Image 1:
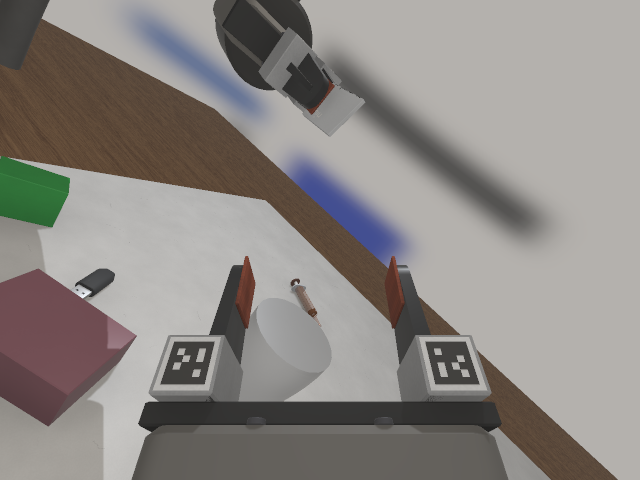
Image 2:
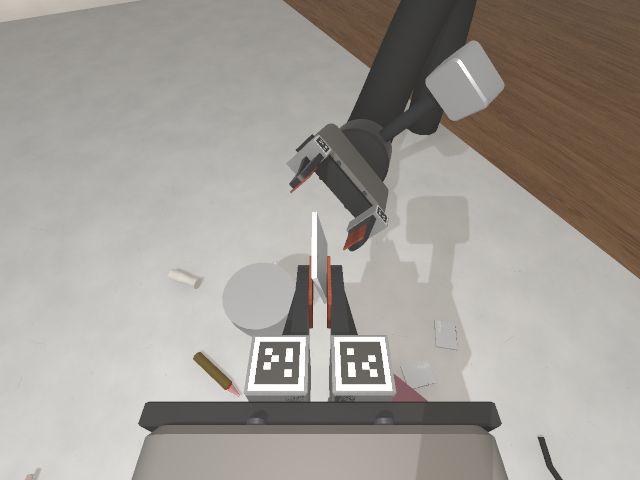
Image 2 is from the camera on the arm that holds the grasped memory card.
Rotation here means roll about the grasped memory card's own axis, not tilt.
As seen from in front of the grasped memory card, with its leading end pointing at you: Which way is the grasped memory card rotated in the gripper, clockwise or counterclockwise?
Clockwise
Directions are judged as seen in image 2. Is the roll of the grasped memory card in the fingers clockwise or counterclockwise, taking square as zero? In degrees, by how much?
Counterclockwise, 12°
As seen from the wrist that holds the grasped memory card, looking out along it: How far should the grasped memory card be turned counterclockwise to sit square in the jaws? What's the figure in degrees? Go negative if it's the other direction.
-12
